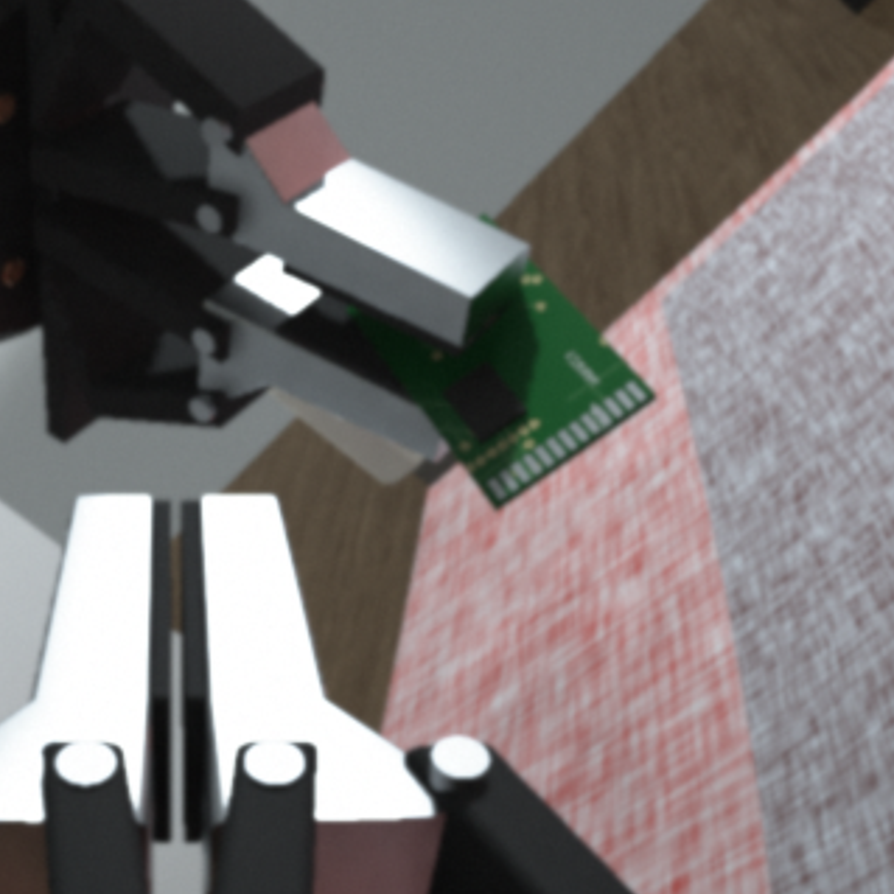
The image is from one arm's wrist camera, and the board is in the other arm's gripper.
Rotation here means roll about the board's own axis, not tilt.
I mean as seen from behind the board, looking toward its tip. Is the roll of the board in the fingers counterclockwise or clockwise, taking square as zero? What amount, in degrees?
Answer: clockwise, 32°
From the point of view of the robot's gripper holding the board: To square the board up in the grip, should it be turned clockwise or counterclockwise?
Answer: counterclockwise
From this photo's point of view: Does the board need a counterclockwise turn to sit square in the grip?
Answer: no
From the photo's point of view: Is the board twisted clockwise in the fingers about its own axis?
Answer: no
